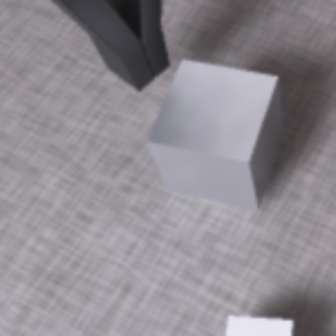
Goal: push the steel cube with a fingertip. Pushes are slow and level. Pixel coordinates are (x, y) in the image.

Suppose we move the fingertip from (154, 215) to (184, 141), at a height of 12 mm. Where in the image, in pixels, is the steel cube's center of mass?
(221, 135)

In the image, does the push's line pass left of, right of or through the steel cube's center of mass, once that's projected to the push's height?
Left of it

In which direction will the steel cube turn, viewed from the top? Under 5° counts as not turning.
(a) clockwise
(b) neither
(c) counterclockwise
a
